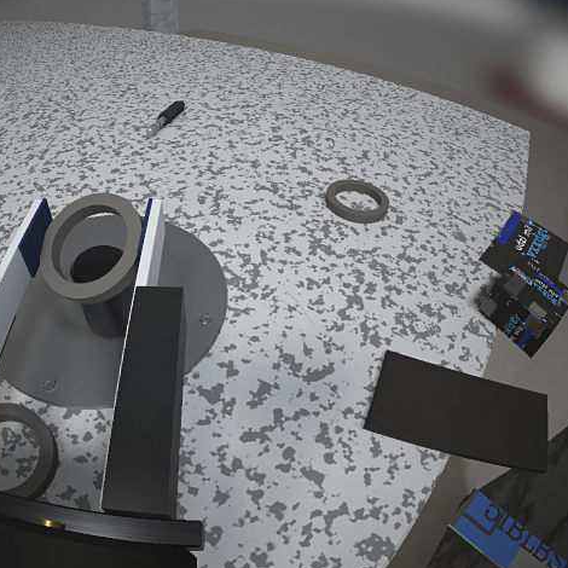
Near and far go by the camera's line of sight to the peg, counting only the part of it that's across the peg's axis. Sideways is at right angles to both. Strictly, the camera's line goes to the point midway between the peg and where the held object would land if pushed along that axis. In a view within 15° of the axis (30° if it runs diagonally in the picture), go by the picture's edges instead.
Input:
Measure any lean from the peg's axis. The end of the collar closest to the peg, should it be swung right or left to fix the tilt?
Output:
It should be swung left.

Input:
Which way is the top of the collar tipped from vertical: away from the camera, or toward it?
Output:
toward

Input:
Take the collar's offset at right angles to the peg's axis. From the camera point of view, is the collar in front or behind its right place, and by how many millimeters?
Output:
In front, 3 mm

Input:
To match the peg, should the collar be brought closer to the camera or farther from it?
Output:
Farther
